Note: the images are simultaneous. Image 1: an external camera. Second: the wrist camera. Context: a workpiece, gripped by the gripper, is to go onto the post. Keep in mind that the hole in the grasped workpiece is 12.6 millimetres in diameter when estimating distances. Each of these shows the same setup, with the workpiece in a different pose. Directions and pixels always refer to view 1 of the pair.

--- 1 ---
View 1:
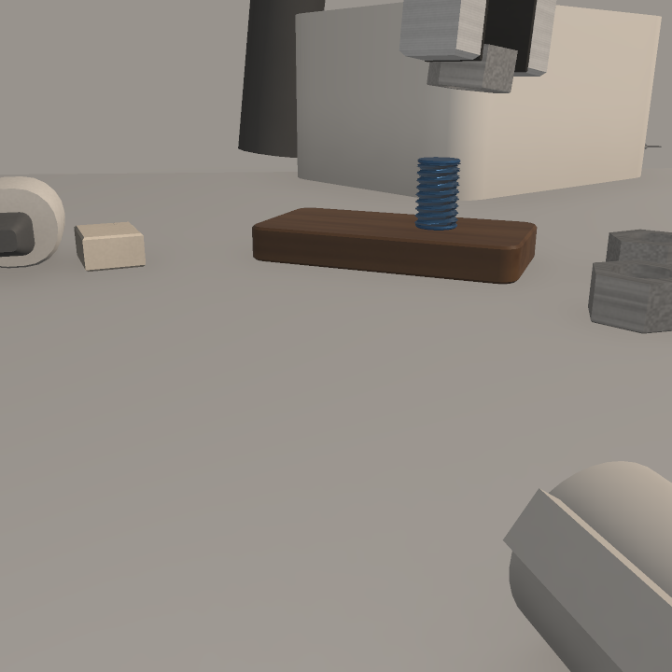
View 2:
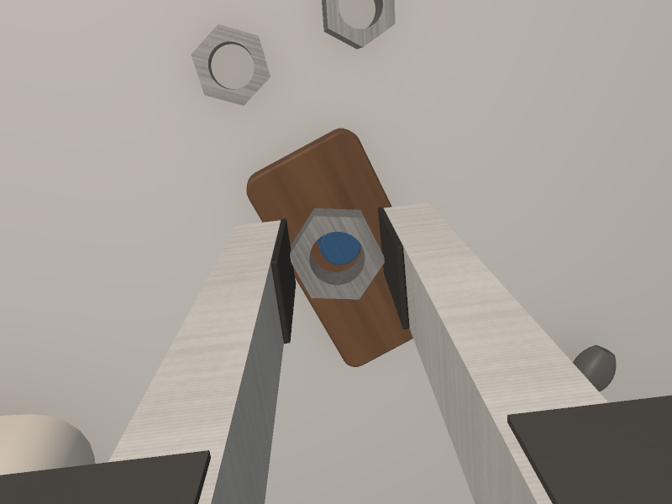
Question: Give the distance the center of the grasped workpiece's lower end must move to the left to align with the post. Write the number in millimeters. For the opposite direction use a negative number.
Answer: 7

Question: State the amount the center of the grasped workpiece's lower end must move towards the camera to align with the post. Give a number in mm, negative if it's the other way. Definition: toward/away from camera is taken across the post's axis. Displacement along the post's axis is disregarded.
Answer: 0

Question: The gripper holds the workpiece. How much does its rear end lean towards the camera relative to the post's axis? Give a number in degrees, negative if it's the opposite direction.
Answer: -3

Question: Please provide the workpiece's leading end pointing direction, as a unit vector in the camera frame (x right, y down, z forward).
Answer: [-0.11, 0.95, 0.29]

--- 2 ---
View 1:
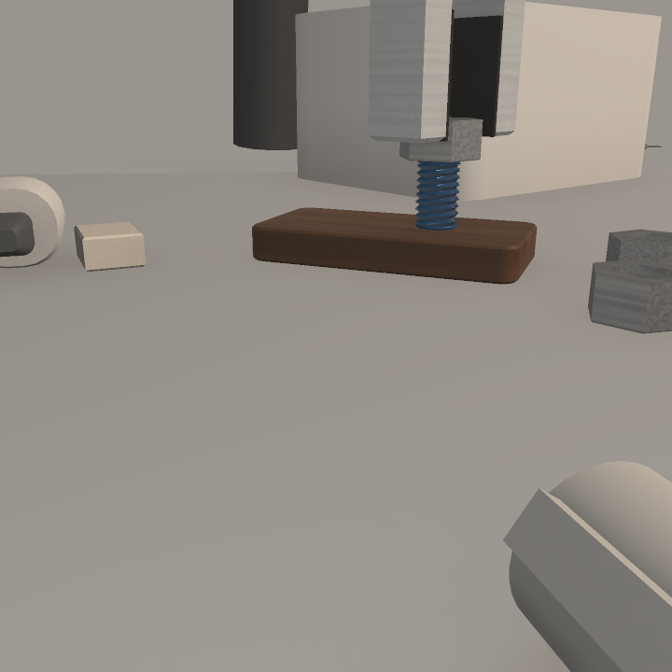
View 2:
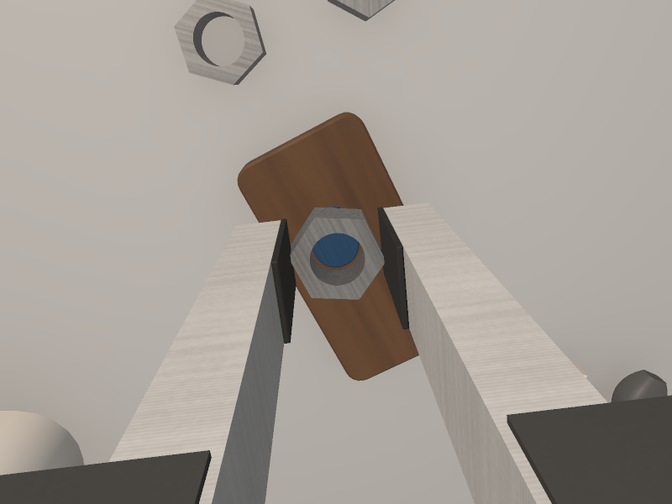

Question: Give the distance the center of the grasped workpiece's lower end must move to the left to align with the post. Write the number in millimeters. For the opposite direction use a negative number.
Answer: 0

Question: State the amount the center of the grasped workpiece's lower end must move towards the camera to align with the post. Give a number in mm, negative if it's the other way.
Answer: 0

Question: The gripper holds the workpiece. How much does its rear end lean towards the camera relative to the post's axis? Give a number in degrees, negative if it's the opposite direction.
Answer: 0

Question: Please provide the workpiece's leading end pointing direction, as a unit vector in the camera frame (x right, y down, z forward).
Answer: [0.00, 0.95, 0.32]

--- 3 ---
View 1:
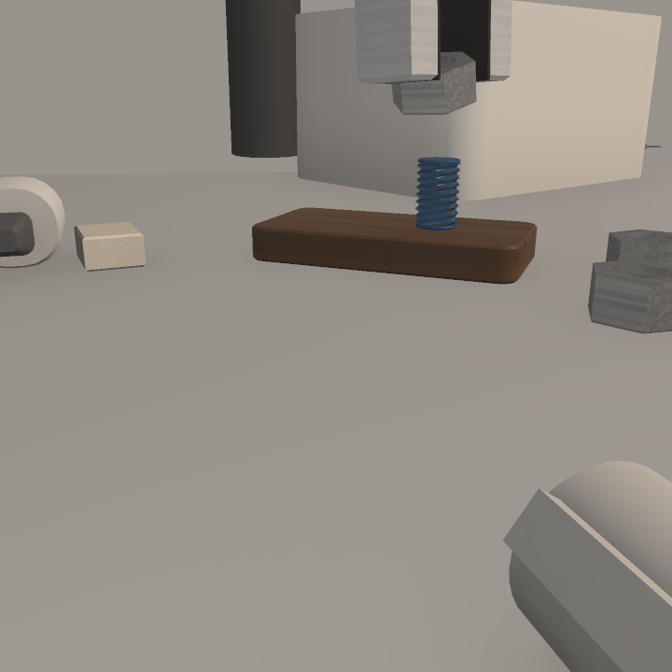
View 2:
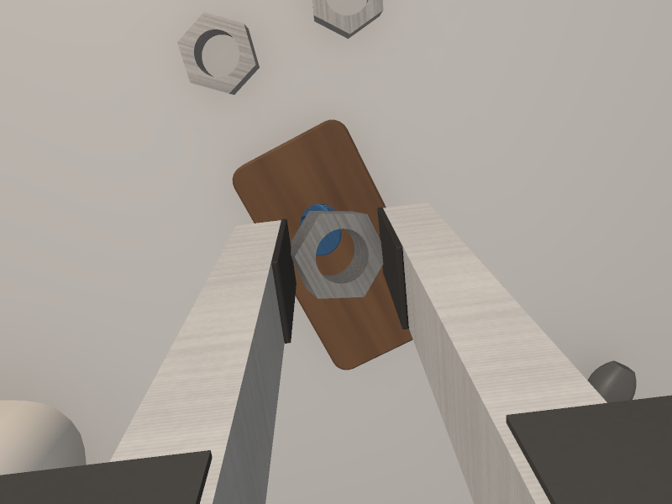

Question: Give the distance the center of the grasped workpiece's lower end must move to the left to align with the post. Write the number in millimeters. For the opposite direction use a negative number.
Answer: -2

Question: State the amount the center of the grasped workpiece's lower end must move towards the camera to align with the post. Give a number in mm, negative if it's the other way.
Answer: -2

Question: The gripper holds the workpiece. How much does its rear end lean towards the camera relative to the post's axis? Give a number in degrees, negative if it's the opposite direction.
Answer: 16

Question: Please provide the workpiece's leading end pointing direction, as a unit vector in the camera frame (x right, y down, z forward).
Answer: [0.13, 0.83, 0.55]
